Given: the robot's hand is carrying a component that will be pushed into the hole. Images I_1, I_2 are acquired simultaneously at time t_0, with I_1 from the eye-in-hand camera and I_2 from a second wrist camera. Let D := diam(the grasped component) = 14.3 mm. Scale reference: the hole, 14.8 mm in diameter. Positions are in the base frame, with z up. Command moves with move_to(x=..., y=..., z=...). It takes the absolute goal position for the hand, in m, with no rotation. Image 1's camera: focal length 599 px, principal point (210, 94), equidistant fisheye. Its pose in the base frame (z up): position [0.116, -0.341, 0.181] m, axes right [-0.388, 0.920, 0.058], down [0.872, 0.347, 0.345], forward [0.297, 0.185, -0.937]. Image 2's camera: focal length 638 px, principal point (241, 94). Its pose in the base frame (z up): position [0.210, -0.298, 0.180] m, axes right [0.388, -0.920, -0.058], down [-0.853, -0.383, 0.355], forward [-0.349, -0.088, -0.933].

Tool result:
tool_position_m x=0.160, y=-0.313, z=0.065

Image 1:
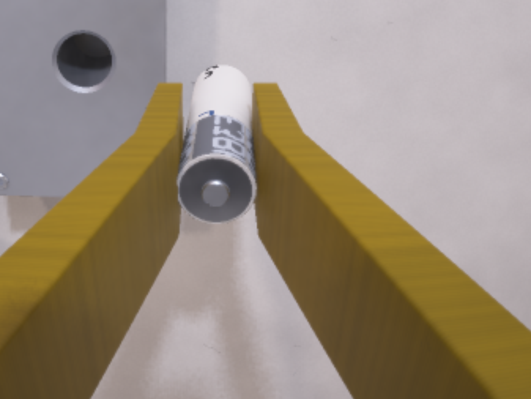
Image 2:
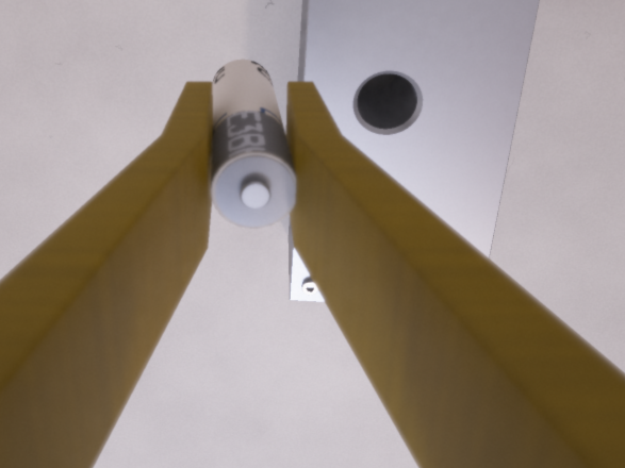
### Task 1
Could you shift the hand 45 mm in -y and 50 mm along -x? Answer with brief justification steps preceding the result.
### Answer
Now at x=0.160, y=-0.313, z=0.065
Move by x=-0.050, y=-0.045, z=0.000
x: 0.160 - 0.050 = 0.110
y: -0.313 - 0.045 = -0.358
z: 0.065 + 0.000 = 0.065
Final answer: move_to(x=0.110, y=-0.358, z=0.065)

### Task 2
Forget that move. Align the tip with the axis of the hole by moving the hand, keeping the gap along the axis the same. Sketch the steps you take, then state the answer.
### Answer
Now at x=0.160, y=-0.313, z=0.065
Move by x=0.008, y=-0.035, z=0.000
x: 0.160 + 0.008 = 0.168
y: -0.313 - 0.035 = -0.348
z: 0.065 + 0.000 = 0.065
Final answer: move_to(x=0.168, y=-0.348, z=0.065)
